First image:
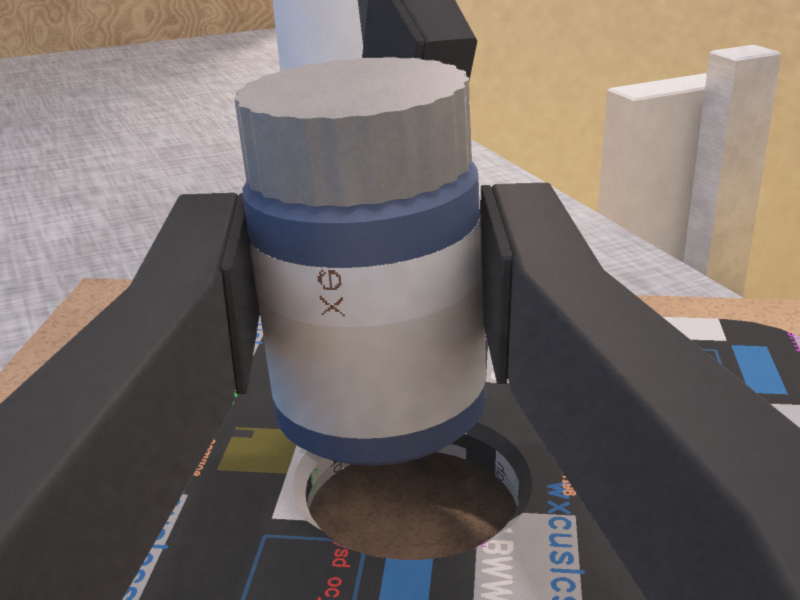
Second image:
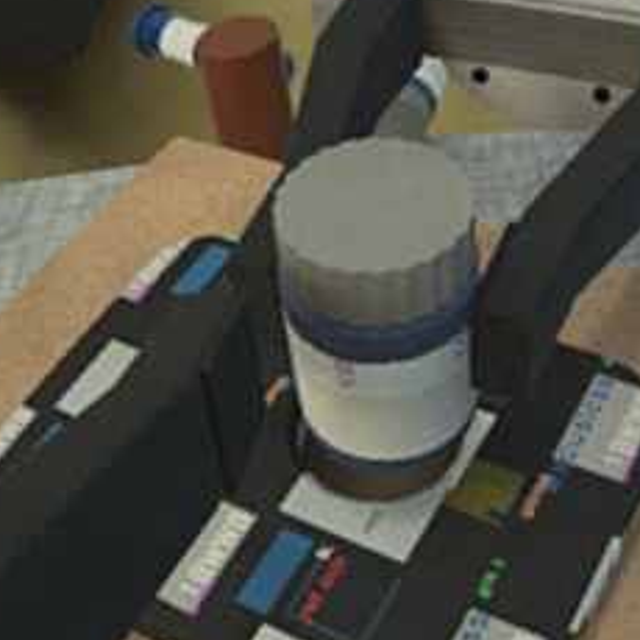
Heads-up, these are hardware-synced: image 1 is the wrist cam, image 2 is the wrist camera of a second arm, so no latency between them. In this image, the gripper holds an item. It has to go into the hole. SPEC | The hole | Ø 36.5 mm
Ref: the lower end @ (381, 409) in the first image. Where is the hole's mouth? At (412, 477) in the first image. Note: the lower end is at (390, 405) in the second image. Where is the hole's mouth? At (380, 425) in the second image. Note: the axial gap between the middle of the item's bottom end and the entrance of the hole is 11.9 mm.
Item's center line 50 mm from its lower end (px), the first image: (354, 117)
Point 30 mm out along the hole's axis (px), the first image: (409, 322)
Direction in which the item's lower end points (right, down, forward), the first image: [0.07, 0.89, 0.44]
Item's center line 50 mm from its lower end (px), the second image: (375, 222)
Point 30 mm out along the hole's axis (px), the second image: (364, 328)
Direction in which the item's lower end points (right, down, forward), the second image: [-0.06, 0.61, 0.79]
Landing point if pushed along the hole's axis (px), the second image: (396, 441)
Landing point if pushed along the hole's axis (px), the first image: (383, 467)
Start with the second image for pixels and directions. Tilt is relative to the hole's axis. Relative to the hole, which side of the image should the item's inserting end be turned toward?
Right
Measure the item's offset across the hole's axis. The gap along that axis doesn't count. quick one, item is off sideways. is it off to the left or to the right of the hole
to the right
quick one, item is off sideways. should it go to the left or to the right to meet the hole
to the left
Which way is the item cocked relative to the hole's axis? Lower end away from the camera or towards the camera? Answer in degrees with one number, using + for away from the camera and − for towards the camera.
2
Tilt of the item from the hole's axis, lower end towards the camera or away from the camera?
Away
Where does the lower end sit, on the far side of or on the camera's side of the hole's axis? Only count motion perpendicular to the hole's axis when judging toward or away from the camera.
Camera's side
